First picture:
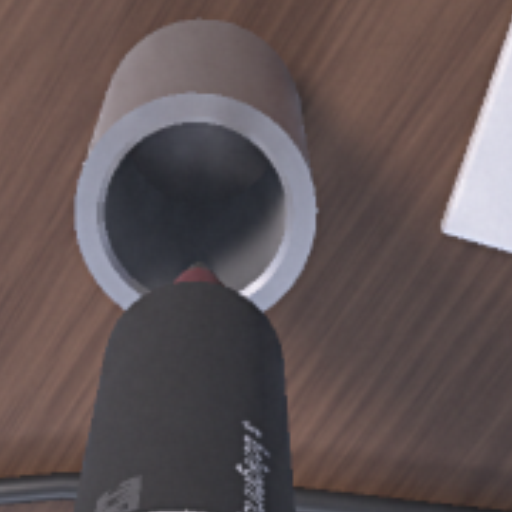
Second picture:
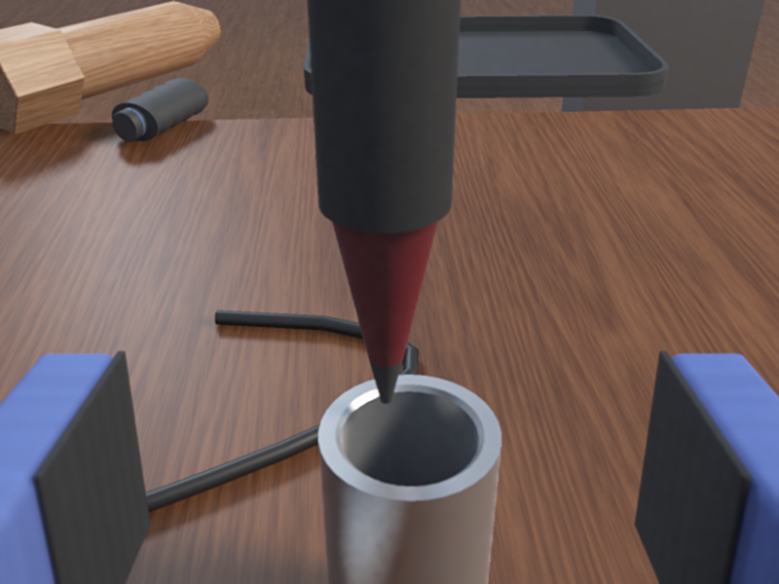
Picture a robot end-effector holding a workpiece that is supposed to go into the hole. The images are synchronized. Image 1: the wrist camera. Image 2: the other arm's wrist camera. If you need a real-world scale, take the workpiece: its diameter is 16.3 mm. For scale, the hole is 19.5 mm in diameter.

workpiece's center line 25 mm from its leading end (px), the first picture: x=195, y=345
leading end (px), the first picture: x=199, y=269
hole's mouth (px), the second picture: x=409, y=431
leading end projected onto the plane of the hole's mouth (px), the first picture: x=200, y=262

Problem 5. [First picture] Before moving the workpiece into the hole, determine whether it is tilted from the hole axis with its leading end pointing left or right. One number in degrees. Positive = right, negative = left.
0
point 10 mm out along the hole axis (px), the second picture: x=410, y=375
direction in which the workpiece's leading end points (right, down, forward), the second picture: [0.00, 0.85, 0.53]
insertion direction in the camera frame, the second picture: [0.00, 0.85, 0.53]
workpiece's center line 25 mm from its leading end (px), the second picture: x=385, y=247
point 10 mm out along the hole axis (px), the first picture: x=193, y=241
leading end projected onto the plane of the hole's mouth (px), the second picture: x=386, y=413
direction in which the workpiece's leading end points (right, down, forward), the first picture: [0.03, -0.45, 0.89]
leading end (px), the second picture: x=386, y=400
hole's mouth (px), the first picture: x=195, y=216

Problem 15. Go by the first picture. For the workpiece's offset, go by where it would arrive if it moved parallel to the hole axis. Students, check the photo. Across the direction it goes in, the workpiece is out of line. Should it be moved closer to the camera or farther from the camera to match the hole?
Closer

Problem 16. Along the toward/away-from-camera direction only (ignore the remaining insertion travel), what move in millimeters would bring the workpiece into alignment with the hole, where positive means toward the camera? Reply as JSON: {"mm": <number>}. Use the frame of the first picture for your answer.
{"mm": 5.0}

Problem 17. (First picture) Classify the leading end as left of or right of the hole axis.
right

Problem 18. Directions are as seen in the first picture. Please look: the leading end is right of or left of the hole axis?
right
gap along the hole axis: 2.6 mm

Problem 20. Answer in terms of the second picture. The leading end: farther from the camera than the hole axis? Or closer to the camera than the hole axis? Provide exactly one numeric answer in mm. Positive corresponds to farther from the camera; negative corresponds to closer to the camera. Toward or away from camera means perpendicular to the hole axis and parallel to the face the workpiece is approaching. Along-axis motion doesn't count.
3.7
